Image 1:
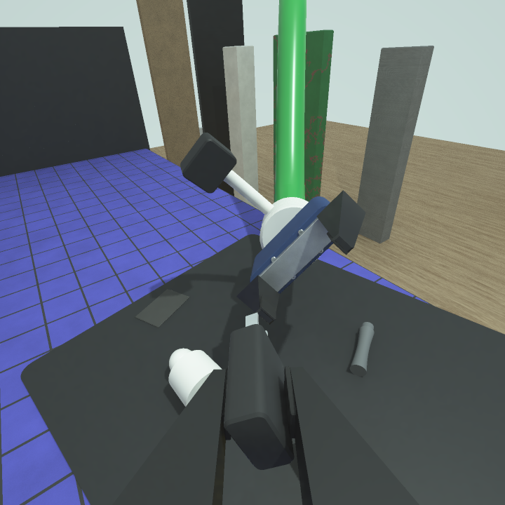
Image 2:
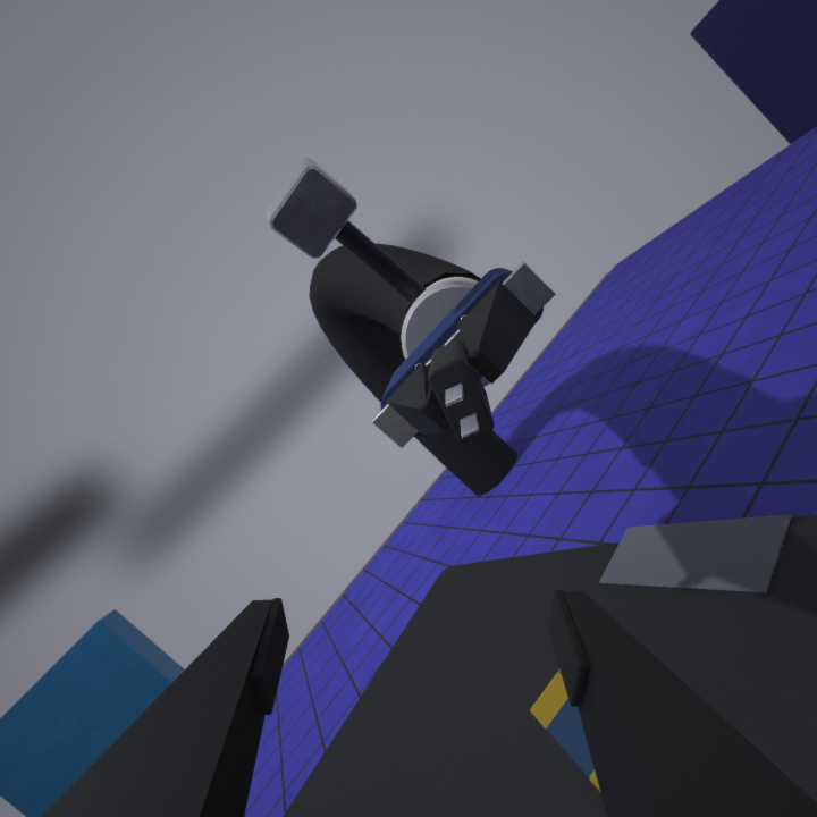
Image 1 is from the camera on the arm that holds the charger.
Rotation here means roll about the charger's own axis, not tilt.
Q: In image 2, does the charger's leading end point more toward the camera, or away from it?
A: Toward
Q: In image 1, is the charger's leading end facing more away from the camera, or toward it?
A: Away
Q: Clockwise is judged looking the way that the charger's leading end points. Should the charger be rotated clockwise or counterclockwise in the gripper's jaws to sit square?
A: Clockwise
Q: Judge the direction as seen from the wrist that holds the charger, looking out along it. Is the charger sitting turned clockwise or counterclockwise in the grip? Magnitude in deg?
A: 21.1° counterclockwise
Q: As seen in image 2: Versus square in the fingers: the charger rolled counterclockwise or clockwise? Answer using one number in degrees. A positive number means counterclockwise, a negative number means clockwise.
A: -21.1
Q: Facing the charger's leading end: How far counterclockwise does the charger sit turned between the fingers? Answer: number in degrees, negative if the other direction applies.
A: -21.1
